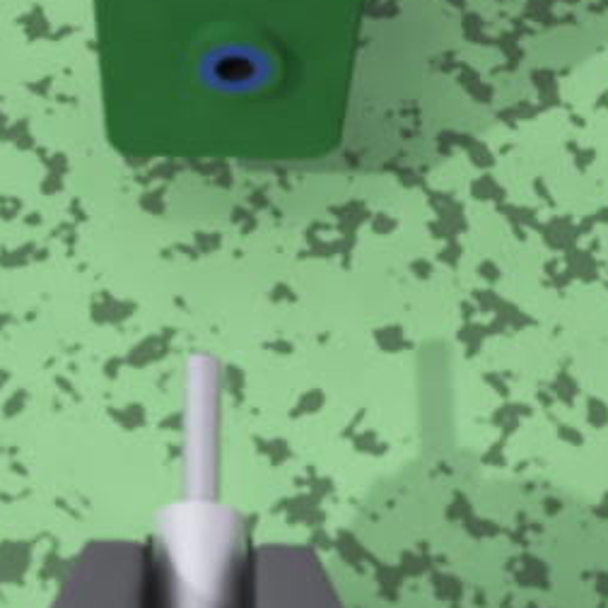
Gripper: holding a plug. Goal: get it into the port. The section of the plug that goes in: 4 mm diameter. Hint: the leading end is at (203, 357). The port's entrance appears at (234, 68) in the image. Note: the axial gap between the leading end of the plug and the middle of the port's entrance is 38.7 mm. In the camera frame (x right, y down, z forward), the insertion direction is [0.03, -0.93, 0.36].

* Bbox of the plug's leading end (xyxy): [190, 351, 216, 363]
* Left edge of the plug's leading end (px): (190, 357)
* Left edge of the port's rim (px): (214, 68)
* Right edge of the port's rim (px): (254, 69)
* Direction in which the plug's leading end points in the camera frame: [0.03, -0.93, 0.36]
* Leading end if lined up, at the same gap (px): (230, 365)
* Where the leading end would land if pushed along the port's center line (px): (209, 58)
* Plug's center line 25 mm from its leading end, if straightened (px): (198, 584)
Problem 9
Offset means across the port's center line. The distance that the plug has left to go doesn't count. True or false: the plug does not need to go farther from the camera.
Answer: False
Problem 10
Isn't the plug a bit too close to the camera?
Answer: Yes
